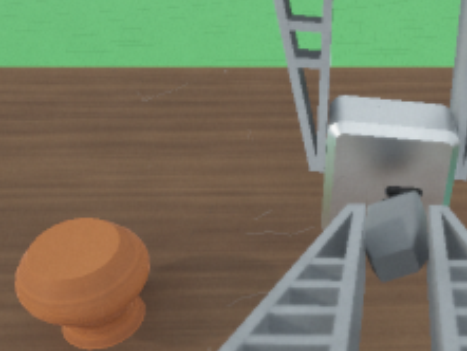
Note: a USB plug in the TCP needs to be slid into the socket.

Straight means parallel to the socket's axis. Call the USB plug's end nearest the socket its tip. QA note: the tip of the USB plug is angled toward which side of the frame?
Right
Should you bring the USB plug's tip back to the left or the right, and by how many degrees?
The left, 2°
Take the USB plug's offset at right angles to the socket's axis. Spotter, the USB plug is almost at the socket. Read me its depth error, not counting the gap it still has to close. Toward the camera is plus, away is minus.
+3.1 mm
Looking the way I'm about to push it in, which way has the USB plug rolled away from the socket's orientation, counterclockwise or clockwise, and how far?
Counterclockwise, 26°.
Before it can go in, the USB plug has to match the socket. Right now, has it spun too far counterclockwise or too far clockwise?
counterclockwise
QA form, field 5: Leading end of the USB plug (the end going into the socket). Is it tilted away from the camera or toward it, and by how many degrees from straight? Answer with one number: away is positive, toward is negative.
9°
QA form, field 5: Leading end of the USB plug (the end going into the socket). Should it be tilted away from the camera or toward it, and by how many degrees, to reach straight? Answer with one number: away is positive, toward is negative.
-9°
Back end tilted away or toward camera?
toward
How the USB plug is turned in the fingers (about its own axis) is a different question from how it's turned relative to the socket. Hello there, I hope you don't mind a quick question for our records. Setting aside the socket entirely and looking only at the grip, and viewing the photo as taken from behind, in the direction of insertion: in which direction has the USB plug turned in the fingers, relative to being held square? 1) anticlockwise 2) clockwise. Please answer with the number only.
1
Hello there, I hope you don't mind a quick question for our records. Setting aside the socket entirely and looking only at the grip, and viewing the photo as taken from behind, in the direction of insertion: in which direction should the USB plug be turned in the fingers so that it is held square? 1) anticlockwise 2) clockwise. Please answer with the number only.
2
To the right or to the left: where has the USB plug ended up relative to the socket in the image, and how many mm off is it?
To the left, 1.6 mm
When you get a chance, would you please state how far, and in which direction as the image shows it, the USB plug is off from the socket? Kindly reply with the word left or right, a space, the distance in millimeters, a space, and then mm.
left 1.6 mm
